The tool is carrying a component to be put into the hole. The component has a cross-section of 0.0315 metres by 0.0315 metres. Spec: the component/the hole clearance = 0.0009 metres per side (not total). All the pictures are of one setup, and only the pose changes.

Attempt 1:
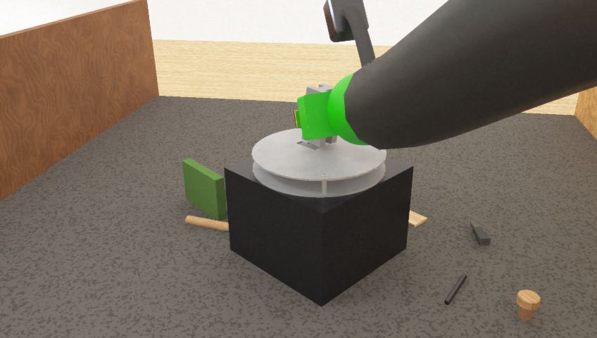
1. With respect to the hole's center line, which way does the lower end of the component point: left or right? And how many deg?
left, 6°
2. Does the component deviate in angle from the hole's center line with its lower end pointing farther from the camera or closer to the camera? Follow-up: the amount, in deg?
0°
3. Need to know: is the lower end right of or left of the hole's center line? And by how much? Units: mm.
right, 6 mm
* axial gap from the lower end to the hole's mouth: 6 mm

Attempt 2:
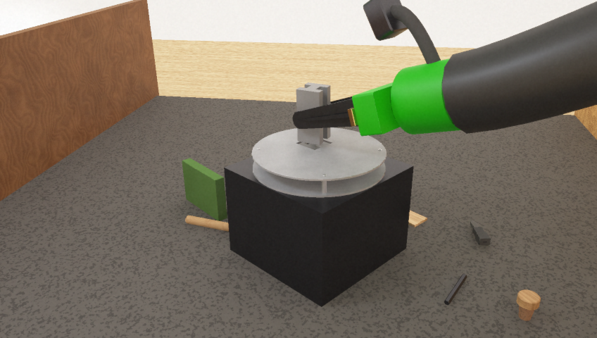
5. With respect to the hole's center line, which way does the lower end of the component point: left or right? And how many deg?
right, 1°
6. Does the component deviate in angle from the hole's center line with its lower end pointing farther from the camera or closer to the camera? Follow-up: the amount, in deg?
farther, 1°
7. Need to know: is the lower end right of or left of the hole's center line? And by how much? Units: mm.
0 mm
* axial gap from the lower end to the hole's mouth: 5 mm

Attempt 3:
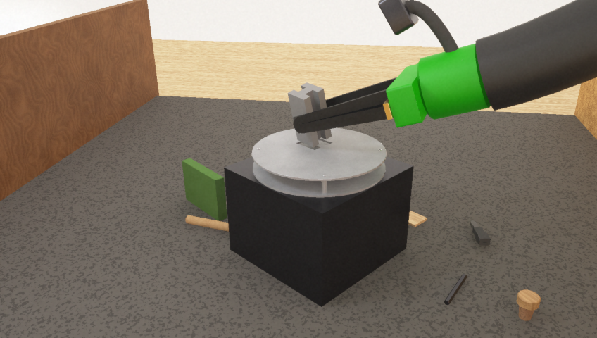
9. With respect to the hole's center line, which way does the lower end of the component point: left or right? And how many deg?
right, 9°
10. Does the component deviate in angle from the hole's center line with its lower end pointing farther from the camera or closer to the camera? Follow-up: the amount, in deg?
farther, 11°
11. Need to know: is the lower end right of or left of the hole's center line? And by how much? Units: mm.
0 mm
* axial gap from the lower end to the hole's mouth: 6 mm

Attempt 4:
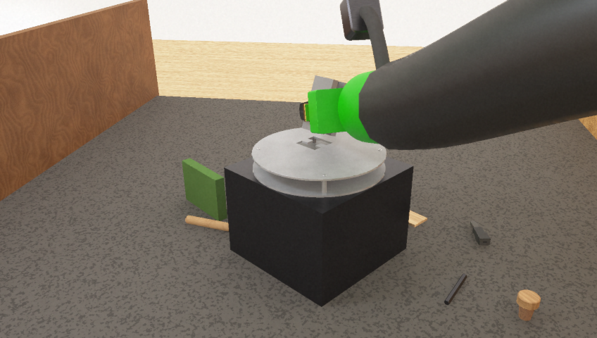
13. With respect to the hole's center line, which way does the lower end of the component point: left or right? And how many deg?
left, 14°
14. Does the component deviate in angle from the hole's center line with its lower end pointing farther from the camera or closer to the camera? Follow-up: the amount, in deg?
closer, 17°
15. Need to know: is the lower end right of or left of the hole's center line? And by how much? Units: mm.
right, 5 mm
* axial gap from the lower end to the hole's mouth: 14 mm

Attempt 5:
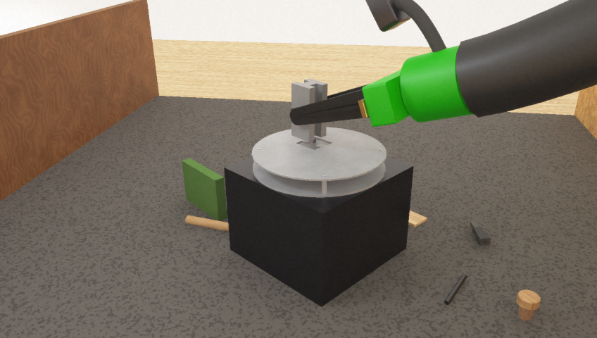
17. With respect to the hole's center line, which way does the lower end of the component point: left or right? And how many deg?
left, 1°
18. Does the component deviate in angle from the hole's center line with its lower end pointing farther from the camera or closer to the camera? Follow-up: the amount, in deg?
farther, 1°
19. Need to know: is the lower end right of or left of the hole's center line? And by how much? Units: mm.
left, 7 mm
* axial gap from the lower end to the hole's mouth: 10 mm

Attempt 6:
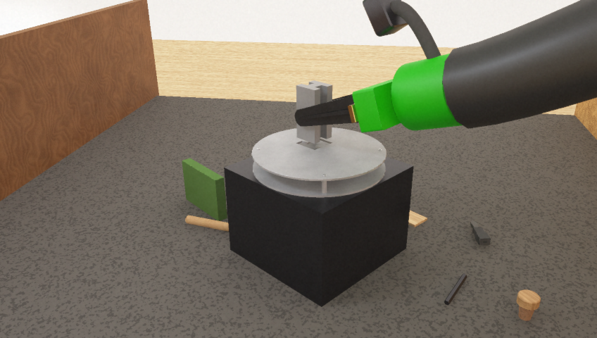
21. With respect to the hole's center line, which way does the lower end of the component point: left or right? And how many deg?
0°
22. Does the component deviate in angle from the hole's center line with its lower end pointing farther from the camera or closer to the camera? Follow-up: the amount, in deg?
0°
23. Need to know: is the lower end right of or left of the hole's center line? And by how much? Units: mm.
0 mm
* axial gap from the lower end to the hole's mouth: 8 mm

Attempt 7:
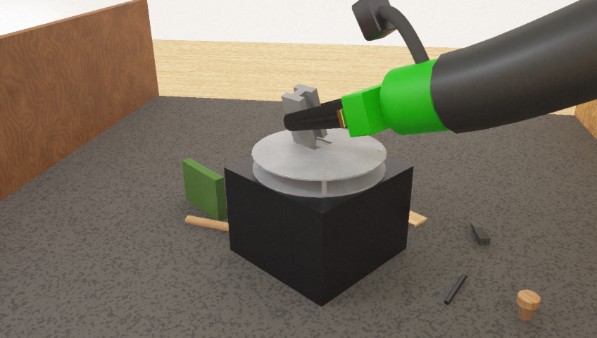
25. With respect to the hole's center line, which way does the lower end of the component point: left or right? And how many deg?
right, 12°
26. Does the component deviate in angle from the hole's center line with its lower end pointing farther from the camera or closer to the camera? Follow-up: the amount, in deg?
farther, 13°
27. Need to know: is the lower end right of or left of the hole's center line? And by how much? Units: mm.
left, 4 mm
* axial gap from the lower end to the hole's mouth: 5 mm

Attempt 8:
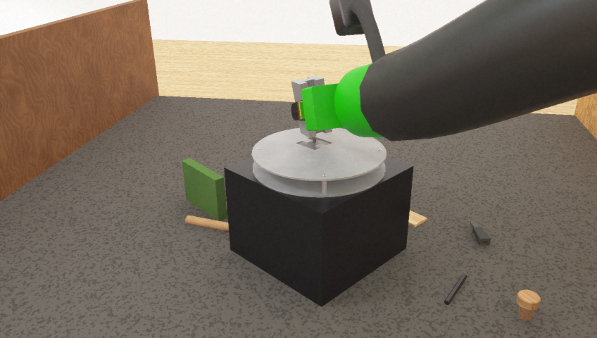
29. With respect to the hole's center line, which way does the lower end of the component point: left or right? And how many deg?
right, 10°
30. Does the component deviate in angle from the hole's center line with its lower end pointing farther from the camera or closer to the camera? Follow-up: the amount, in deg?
closer, 4°
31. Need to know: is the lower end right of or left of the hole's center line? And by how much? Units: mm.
right, 3 mm
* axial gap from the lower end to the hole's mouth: 14 mm
